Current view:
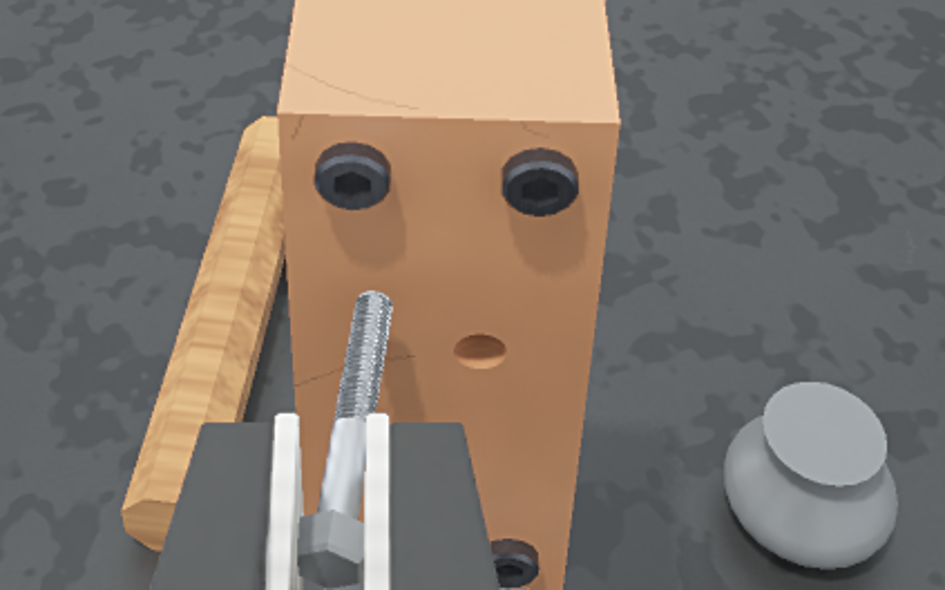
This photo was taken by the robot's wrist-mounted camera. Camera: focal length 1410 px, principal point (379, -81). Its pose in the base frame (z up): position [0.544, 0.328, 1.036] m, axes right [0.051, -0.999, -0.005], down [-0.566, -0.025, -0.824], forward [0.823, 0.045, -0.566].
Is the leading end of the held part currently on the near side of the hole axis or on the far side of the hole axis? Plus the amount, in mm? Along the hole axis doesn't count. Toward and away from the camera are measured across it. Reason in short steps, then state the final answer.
Tip at (374, 302), hole at (480, 351)
Gap along the axis ≈ 1.6 mm
Pushed straight in, it lands at (375, 287)
Its miss has a component of 60.1 px to the near side
Scale that way ≈ 8.12 px/mm
Offset = 60.1 / 8.12 = 7.4 mm
=> 7.4 mm to the near side
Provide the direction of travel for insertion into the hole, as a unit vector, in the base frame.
[1.00, 0.00, 0.00]
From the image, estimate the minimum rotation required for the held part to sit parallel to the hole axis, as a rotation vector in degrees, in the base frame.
[0, 0, 5]
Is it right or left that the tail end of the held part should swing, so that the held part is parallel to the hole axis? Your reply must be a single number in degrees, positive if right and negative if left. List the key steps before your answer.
Tip at (374, 302)
20 mm back along its center line: (334, 534)
If it were straight, that would be at (358, 535)
The difference has a component of 24.3 px left
At about 14.71 px/mm, that's 24.3 / 14.71 = 1.7 mm
Its tail end leans asin(1.7 / 20) = 5° that way, so its tip points right
=> 5
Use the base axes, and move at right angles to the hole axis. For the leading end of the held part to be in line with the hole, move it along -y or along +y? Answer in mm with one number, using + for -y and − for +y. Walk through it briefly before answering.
Move right ≈ 8.7 mm, along [0.00, -1.00, 0.00]
Move to the far side ≈ 7.4 mm, along [0.00, 0.00, -1.00]
y: 8.7 × -1.0 + 7.4 × 0.0 = -8.7 mm
=> 8.7
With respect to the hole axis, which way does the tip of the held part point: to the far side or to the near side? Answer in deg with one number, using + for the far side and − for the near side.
0
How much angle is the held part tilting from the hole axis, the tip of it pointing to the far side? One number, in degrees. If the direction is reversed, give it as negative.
0
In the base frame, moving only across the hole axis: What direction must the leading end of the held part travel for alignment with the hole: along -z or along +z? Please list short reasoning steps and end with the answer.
Move right ≈ 8.7 mm, along [0.00, -1.00, 0.00]
Move to the far side ≈ 7.4 mm, along [0.00, 0.00, -1.00]
z: 8.7 × 0.0 + 7.4 × -1.0 = -7.4 mm
=> -z
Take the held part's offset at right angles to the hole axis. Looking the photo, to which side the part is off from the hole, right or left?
Left
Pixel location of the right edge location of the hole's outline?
(506, 352)
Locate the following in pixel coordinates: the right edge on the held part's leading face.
(393, 304)
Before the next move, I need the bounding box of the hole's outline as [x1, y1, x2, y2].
[453, 334, 506, 368]
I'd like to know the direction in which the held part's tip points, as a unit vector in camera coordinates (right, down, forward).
[0.13, -0.56, 0.81]
